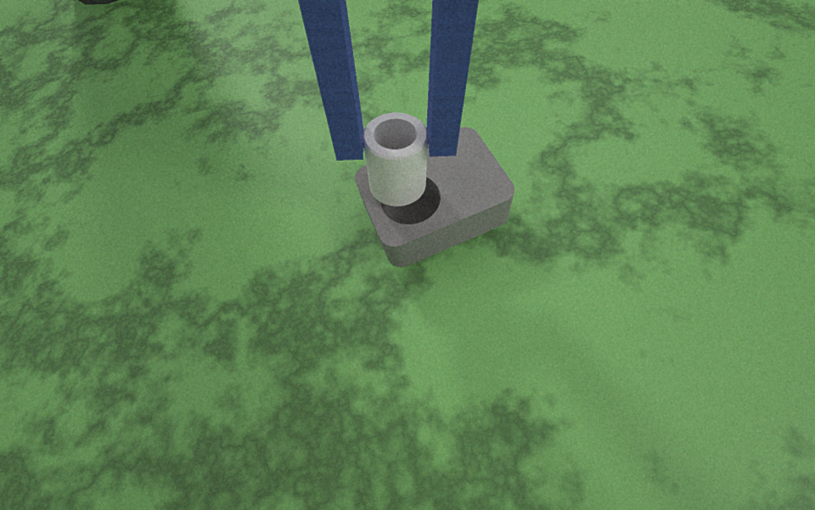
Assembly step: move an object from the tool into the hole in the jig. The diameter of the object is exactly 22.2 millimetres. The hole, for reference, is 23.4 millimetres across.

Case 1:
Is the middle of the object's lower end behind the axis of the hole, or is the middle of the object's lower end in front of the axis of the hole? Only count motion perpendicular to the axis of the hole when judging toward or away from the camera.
behind
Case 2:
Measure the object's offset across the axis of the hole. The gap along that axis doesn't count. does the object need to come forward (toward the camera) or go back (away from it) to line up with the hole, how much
forward, 7.2 mm
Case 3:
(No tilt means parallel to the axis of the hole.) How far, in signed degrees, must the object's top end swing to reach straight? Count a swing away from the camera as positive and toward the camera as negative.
-2.5°
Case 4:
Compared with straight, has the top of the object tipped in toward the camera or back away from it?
It has tipped 2.5 degrees back away from the camera.
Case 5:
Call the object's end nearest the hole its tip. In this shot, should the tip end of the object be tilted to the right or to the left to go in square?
It should be tilted to the right.
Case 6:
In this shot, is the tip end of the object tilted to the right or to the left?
It's tilted to the left.
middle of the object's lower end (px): (397, 183)
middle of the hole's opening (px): (410, 198)
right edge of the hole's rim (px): (439, 192)
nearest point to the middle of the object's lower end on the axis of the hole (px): (410, 196)
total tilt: 7.0 deg
